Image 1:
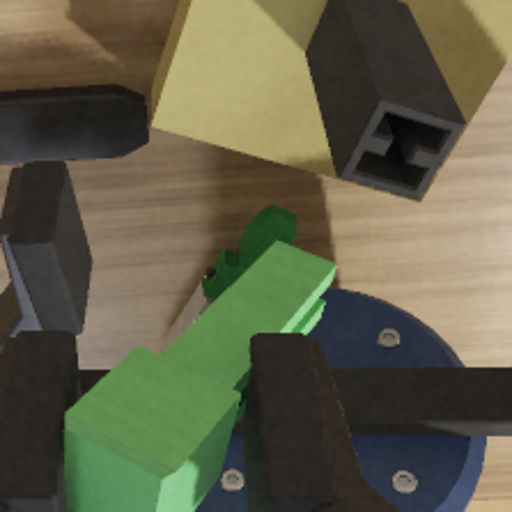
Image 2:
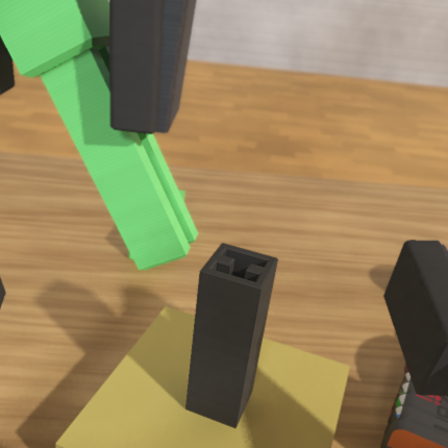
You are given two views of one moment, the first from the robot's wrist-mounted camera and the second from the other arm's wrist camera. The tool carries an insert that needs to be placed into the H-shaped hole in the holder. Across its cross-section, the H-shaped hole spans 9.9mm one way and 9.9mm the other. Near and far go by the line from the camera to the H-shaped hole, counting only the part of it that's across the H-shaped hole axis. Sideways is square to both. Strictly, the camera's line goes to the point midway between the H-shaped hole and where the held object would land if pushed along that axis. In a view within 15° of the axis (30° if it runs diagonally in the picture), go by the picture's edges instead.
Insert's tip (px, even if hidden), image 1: (300, 277)
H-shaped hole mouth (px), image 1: (400, 151)
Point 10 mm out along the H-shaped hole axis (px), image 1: (414, 189)
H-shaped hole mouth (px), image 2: (240, 263)
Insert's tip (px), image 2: (170, 254)
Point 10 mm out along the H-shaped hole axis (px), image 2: (246, 223)
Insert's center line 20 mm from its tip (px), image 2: (122, 154)
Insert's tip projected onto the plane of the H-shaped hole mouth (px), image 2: (167, 297)
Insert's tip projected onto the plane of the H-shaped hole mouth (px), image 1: (294, 238)
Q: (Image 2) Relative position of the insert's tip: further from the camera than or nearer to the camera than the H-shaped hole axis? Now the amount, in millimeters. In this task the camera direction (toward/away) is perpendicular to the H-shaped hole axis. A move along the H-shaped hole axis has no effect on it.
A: 15 mm nearer
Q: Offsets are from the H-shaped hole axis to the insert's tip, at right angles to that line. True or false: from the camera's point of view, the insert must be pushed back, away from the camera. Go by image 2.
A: True
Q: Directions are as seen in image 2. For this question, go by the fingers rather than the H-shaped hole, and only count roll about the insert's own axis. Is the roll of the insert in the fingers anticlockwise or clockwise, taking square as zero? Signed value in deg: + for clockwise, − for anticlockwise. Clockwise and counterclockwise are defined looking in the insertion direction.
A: 9
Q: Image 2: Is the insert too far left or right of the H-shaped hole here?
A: left
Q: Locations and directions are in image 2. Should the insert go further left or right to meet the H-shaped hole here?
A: right
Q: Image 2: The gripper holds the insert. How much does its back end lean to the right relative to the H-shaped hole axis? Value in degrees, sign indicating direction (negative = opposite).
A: -29
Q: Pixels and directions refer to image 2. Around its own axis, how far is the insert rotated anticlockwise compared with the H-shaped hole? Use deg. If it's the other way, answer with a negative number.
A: 11
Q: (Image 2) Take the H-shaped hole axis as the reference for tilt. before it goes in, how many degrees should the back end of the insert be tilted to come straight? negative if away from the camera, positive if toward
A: +10°
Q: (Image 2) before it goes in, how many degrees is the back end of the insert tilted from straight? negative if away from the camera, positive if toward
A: -10°
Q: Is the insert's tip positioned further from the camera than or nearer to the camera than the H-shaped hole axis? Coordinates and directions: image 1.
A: Further
